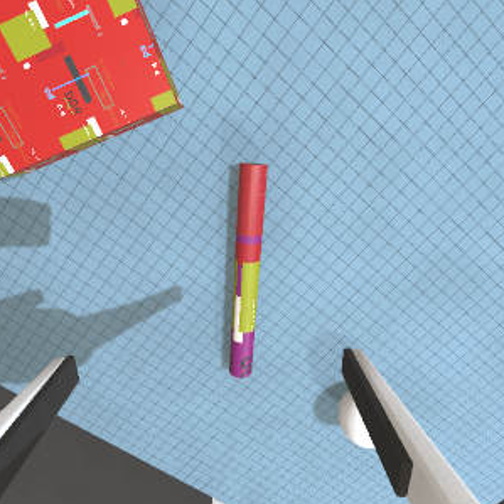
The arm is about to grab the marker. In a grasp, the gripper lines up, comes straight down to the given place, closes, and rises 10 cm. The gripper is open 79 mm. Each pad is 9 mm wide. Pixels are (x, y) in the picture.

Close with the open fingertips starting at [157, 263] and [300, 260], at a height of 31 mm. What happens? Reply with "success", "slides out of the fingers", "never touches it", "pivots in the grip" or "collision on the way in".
never touches it
